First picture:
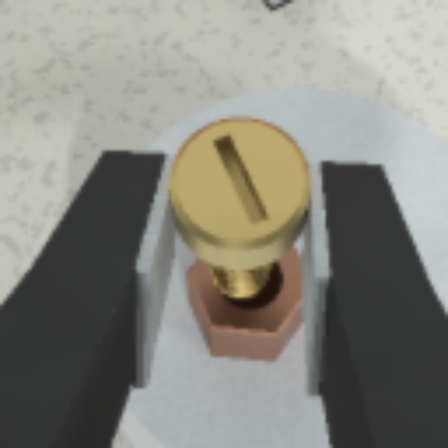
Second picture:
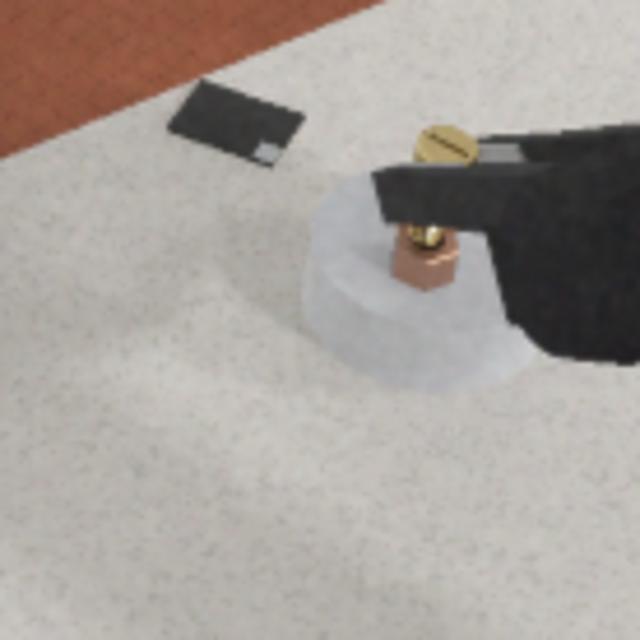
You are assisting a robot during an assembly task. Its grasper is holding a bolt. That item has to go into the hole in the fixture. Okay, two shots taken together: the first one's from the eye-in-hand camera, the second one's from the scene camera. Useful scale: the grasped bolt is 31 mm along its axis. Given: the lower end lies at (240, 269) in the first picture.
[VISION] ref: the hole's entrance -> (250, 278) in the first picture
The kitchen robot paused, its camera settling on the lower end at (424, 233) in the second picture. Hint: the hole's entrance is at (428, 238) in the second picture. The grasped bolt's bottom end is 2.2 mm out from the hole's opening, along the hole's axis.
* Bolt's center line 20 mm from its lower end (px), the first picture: (240, 215)
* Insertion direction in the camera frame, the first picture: [-0.05, 0.59, 0.81]
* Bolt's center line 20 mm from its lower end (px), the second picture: (440, 177)
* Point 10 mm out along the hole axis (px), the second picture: (433, 208)
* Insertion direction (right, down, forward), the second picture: [-0.05, 0.79, 0.61]
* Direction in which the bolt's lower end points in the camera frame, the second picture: [-0.09, 0.72, 0.68]
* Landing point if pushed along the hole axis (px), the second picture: (423, 239)
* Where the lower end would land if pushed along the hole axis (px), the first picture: (240, 275)
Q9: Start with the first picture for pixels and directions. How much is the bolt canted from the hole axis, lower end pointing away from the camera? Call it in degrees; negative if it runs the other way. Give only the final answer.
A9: 6
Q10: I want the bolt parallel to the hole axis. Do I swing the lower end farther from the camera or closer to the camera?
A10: Closer
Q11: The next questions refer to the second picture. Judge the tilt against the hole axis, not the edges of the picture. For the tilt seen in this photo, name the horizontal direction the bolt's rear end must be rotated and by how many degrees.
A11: Left, 4°
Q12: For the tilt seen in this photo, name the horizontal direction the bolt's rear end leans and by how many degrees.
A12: Right, 4°
